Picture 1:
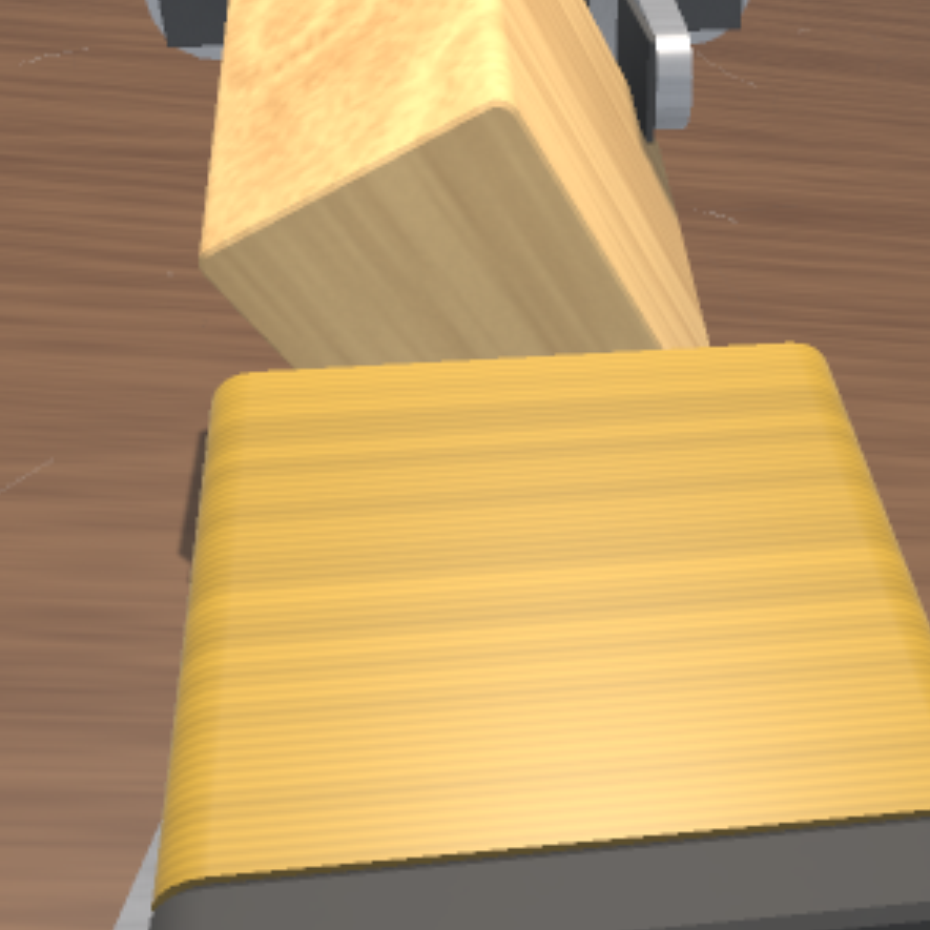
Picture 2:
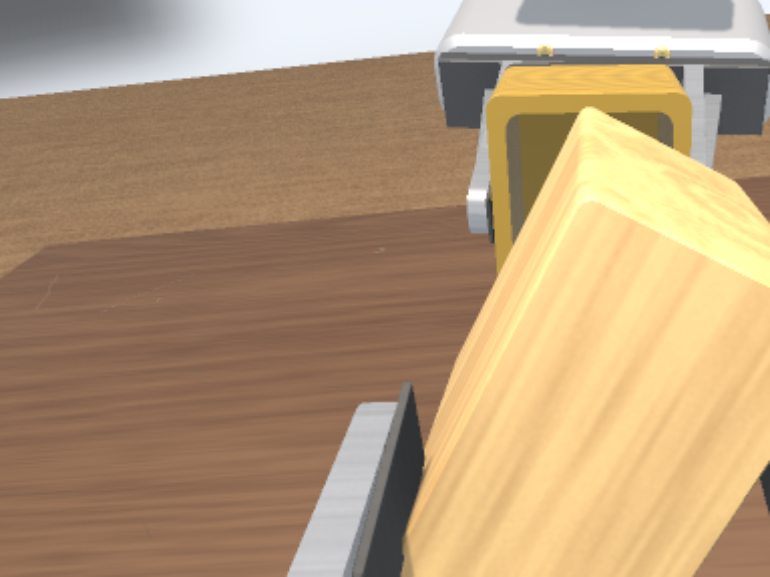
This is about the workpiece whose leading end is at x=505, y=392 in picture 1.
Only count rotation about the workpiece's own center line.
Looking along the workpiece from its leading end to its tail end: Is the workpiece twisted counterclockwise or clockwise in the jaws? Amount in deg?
28.1° counterclockwise
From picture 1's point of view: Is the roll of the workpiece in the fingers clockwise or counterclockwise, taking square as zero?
counterclockwise
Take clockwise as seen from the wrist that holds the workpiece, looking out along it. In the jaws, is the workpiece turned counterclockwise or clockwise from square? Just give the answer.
clockwise
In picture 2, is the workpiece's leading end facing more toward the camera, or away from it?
away
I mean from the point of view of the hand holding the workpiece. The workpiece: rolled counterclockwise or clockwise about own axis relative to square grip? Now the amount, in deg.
28.1° clockwise
